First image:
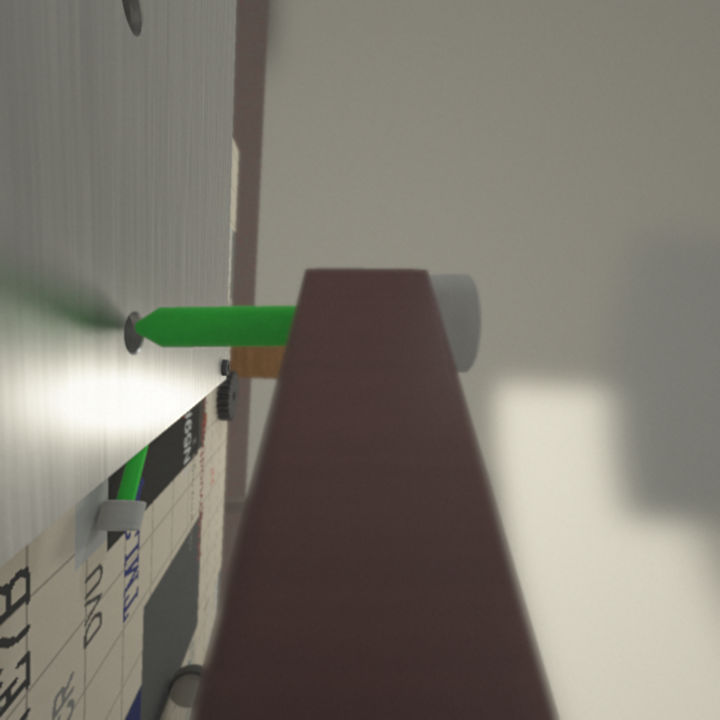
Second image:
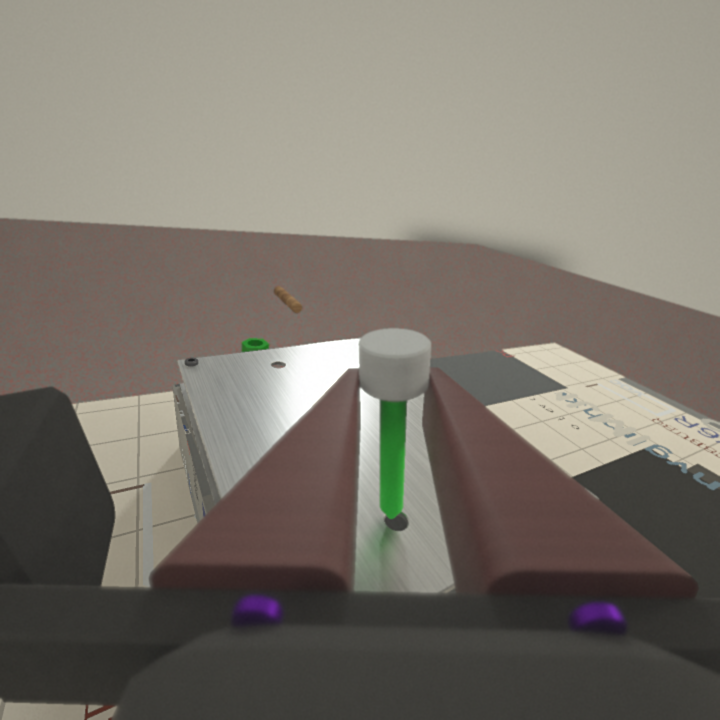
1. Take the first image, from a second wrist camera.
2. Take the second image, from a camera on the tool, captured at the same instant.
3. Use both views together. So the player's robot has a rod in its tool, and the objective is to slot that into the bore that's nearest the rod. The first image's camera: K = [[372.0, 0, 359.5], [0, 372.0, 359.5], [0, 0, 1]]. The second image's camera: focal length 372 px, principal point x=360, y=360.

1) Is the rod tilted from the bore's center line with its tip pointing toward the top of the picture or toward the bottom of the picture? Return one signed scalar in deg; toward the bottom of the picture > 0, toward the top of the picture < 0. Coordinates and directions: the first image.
4
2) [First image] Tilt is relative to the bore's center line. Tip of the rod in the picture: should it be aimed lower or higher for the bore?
higher
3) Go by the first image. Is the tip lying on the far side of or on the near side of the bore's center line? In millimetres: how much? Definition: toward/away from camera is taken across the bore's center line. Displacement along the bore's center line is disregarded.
Near side, 1 mm
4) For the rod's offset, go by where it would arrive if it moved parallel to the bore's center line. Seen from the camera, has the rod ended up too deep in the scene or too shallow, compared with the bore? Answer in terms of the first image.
Too shallow
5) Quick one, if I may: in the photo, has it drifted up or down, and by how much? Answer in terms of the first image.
Up, 1 mm
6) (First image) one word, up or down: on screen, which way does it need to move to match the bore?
down
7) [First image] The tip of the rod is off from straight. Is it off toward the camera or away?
away
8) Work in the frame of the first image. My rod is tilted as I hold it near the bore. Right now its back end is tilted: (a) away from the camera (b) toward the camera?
b
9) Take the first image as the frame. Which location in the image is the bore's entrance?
x=134, y=333
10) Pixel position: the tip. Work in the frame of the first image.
x=139, y=327
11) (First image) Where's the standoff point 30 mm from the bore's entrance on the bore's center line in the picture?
x=308, y=344
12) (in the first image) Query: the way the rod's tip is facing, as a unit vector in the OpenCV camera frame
[-1.00, 0.01, 0.00]
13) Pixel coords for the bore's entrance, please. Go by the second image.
x=396, y=520
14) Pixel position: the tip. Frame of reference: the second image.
x=391, y=515
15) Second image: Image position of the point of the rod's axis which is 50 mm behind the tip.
x=393, y=363
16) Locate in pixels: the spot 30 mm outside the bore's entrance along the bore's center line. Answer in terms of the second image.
x=416, y=439
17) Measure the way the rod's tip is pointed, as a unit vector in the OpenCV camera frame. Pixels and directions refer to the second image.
[0.02, 0.90, 0.43]
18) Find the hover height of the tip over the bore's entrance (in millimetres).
1 mm
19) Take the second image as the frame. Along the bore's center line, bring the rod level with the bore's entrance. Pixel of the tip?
x=390, y=518
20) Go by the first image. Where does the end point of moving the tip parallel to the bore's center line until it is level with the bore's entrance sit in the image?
x=131, y=327
